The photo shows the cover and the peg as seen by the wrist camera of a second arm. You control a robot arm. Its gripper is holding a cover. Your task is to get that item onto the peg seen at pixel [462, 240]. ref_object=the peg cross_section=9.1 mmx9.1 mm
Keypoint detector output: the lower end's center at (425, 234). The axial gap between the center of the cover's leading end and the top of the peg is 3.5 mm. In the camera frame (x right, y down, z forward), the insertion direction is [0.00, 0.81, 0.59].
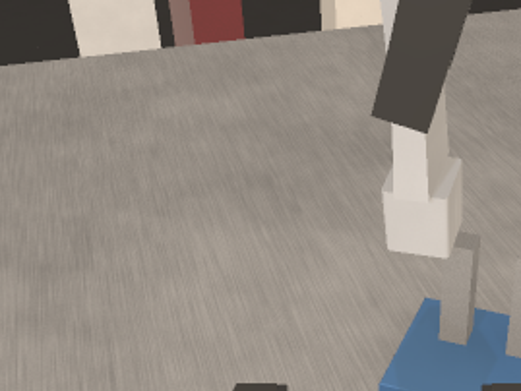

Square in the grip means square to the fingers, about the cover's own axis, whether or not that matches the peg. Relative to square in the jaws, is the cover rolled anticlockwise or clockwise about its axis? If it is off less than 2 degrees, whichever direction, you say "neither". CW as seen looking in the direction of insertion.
Clockwise
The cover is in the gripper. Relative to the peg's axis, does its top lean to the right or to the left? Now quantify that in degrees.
4 degrees left
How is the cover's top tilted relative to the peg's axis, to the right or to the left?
Left
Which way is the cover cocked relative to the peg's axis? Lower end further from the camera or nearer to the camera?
Further
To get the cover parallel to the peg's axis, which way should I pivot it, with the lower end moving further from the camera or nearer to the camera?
Nearer
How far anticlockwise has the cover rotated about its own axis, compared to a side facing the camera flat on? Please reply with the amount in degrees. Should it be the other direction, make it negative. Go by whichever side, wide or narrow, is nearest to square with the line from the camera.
-16
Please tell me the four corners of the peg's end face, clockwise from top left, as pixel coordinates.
(452, 230), (480, 235), (473, 250), (444, 244)
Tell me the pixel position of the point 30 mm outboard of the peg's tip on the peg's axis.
(469, 150)
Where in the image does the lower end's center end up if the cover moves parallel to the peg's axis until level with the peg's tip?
(424, 244)
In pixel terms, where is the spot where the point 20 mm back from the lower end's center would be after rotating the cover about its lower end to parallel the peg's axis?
(427, 174)
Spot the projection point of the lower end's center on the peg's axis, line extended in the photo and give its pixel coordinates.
(463, 230)
